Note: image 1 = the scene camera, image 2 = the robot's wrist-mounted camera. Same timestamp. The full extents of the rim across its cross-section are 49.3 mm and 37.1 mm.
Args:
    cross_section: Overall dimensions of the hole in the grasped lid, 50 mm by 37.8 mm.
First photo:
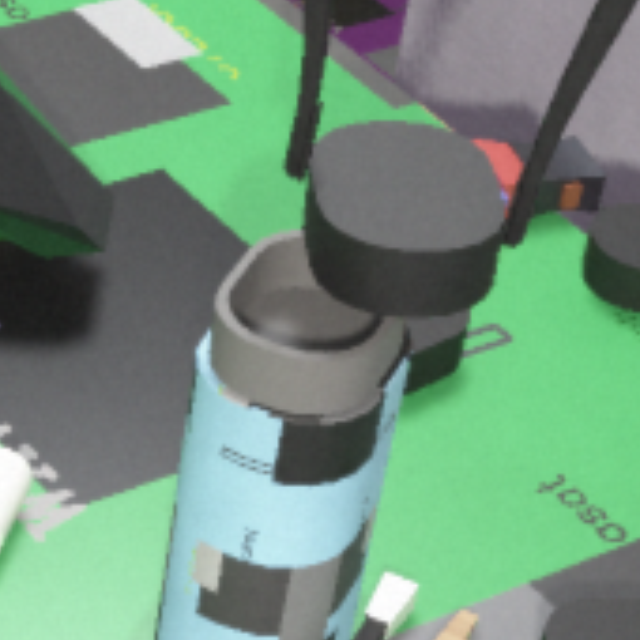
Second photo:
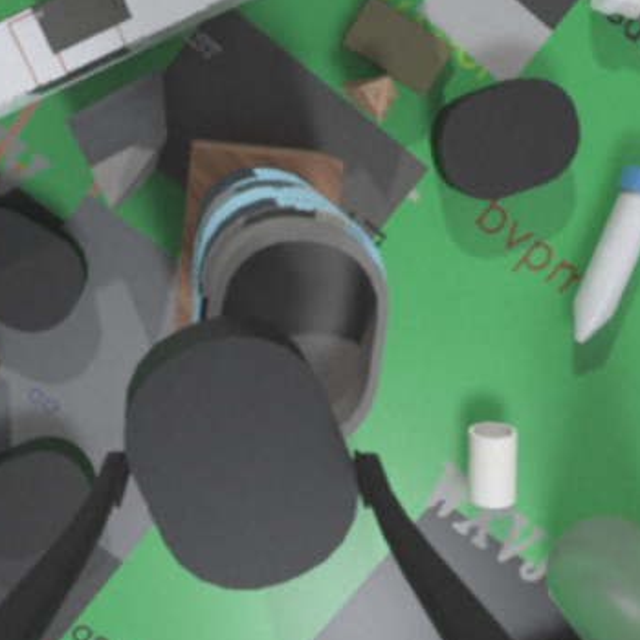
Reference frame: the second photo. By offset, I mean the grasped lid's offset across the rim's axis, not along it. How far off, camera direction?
16 mm too far from the camera.
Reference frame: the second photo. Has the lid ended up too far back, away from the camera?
Yes
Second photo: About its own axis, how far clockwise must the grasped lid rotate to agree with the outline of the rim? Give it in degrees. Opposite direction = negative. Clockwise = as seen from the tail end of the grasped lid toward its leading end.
28
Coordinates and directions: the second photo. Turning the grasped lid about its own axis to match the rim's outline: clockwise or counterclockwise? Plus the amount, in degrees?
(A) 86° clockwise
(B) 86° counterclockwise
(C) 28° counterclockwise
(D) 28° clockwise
D
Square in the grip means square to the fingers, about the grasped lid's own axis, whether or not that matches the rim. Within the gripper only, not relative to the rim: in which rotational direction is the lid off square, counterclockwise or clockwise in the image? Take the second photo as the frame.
Counterclockwise
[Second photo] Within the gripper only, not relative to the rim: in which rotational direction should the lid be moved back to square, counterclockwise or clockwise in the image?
Clockwise
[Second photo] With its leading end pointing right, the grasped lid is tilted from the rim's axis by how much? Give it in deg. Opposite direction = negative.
-3
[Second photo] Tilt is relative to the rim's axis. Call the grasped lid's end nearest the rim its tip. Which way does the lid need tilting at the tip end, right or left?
Right
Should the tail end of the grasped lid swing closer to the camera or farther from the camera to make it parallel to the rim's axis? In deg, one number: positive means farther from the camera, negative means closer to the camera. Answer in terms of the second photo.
-1
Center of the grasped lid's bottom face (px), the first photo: (397, 250)
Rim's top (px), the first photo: (315, 293)
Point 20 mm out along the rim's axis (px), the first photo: (329, 213)
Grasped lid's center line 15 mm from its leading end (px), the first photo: (405, 190)
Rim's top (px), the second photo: (296, 343)
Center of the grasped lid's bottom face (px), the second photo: (235, 436)
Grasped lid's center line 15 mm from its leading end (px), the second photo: (242, 464)
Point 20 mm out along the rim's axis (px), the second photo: (307, 371)
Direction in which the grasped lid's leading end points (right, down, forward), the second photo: [-0.10, -0.23, 0.97]
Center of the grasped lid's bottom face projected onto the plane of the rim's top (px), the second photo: (234, 430)
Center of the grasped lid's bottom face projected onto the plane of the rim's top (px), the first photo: (394, 263)
